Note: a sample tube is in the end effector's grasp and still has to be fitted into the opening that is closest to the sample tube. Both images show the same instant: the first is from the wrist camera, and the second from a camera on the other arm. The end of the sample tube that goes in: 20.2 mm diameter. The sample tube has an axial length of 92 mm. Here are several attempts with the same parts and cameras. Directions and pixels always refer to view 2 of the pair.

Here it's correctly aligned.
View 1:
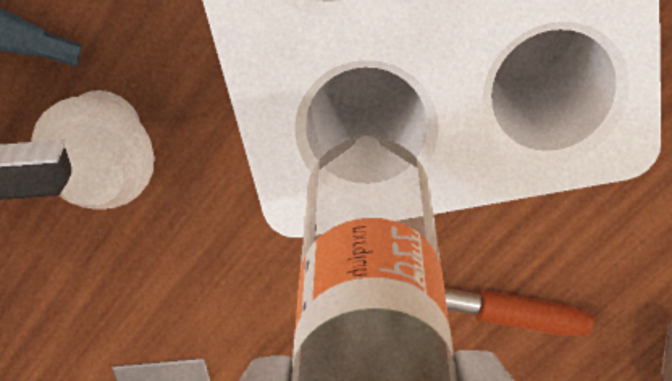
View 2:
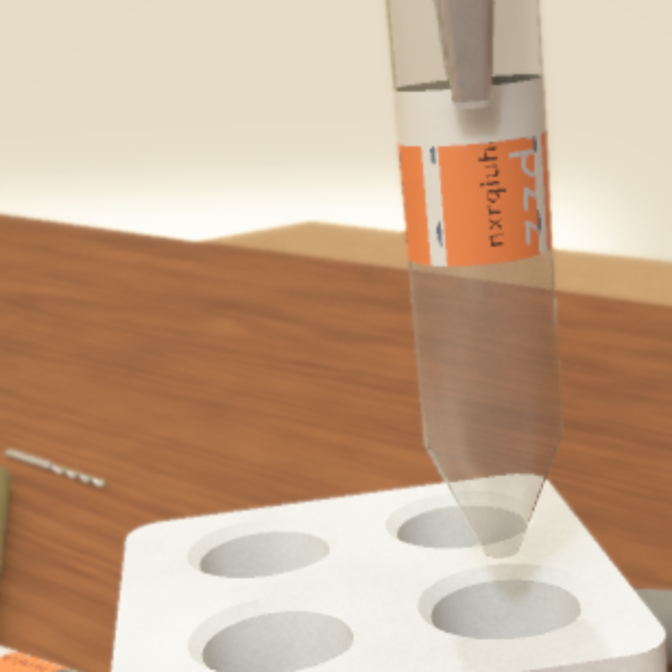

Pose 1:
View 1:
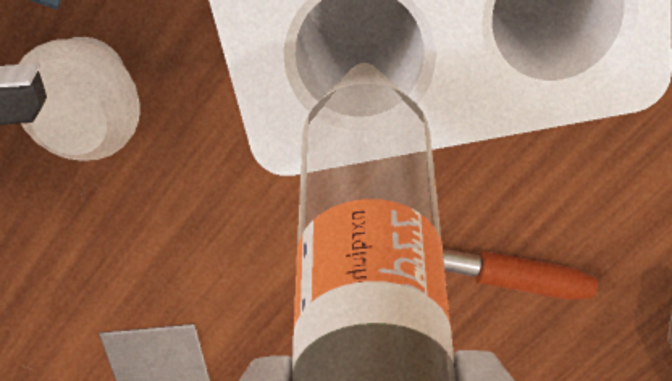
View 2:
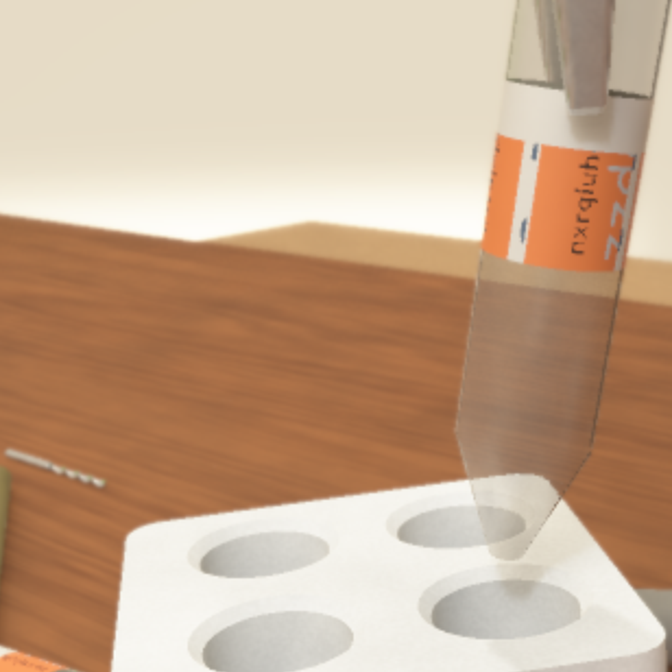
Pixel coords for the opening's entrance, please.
(504, 599)

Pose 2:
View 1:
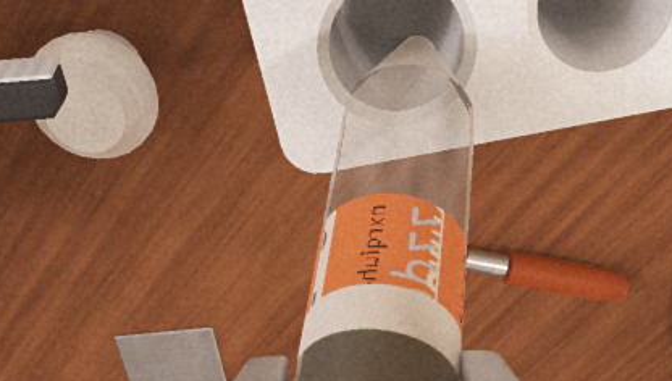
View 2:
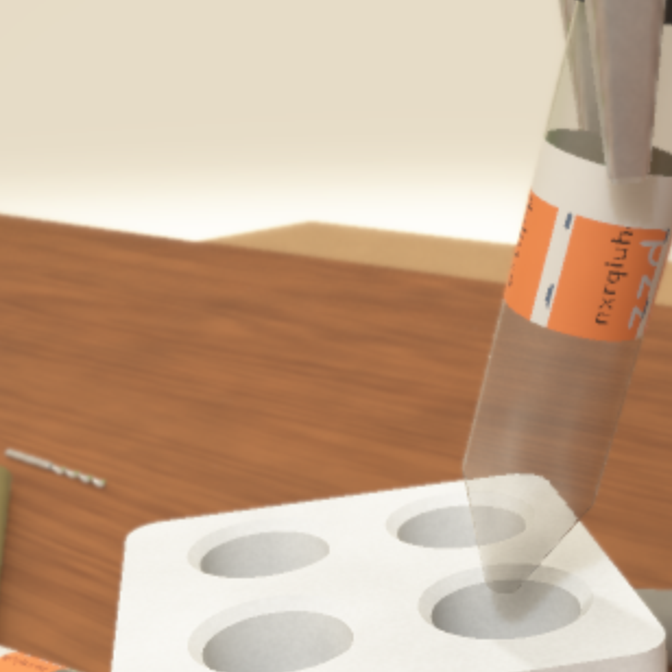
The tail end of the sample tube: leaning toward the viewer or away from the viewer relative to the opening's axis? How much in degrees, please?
Toward, 7 deg
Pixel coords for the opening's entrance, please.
(504, 599)

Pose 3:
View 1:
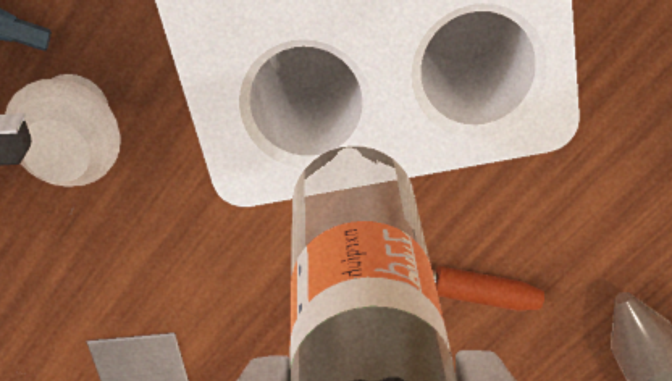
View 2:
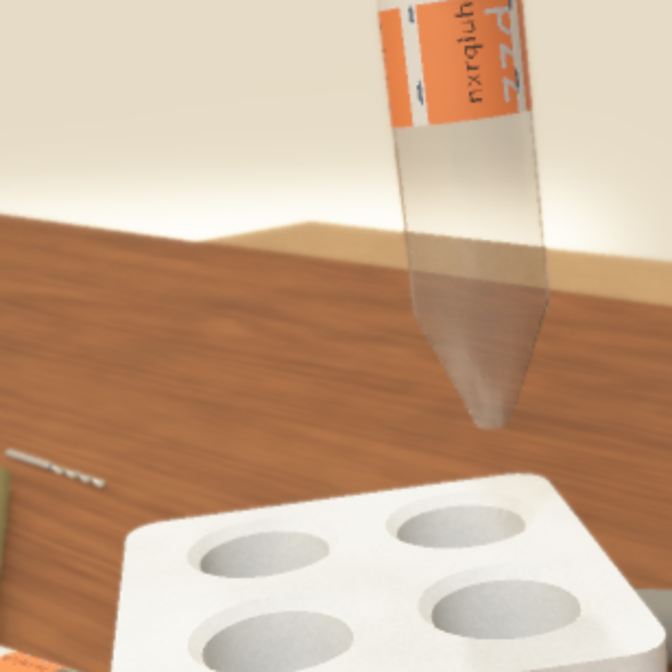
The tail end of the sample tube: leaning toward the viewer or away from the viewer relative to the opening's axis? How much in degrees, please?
Away, 3 deg
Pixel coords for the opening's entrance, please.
(504, 599)

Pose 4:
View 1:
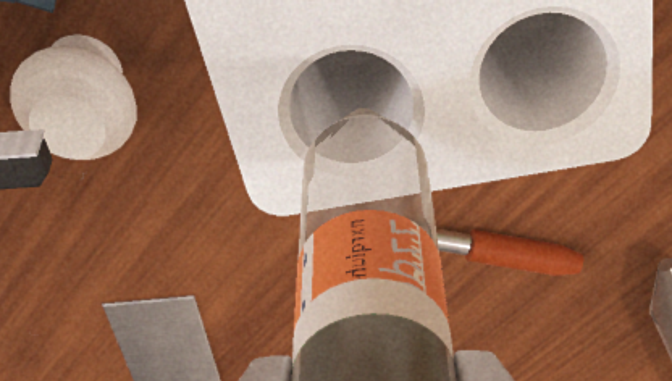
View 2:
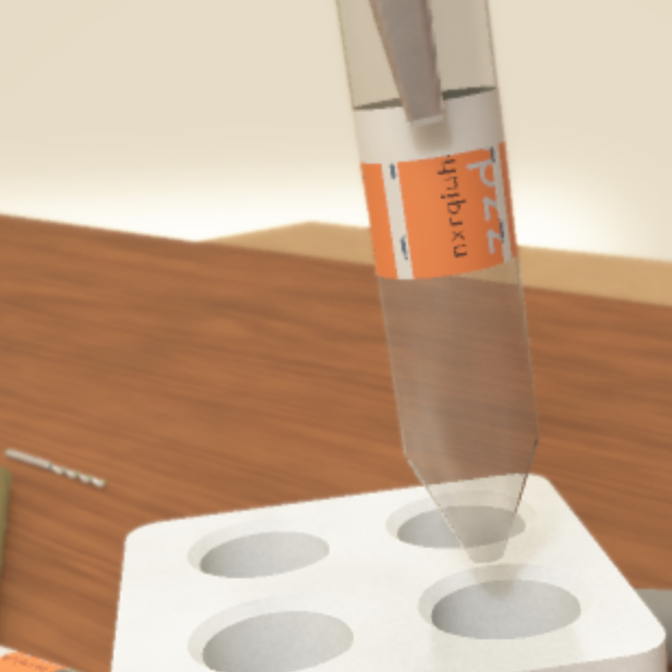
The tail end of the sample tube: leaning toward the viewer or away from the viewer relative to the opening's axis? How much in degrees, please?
0 deg
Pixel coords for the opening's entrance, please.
(504, 599)

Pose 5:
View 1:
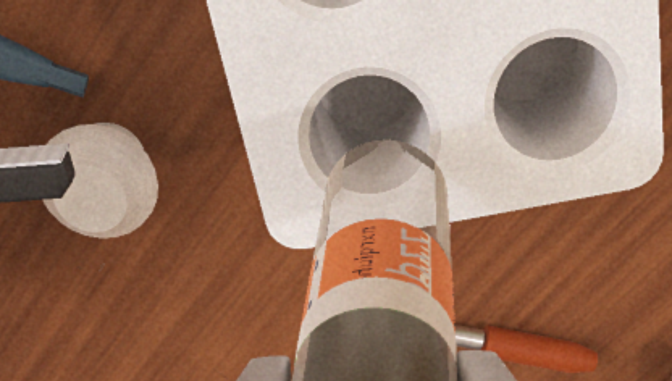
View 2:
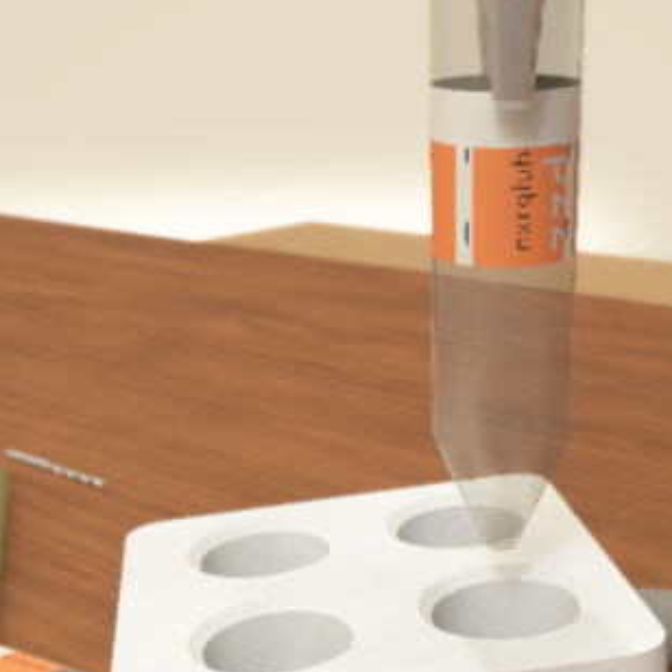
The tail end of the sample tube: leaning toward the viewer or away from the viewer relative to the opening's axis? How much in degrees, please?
Toward, 3 deg
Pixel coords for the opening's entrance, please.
(504, 599)
